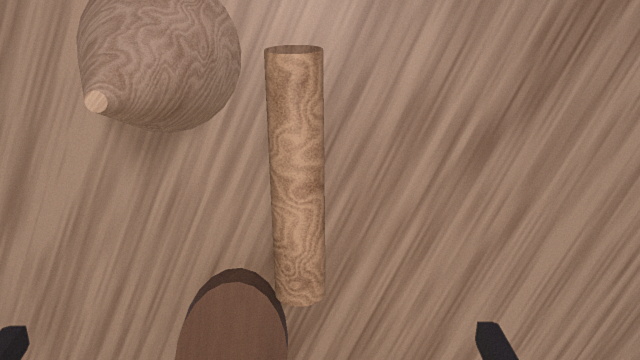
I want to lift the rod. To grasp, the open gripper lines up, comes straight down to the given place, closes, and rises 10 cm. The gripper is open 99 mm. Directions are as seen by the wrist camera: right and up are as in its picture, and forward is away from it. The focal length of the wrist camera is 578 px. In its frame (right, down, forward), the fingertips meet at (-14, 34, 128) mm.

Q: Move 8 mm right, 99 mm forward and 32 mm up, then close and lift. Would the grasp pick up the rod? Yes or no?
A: No
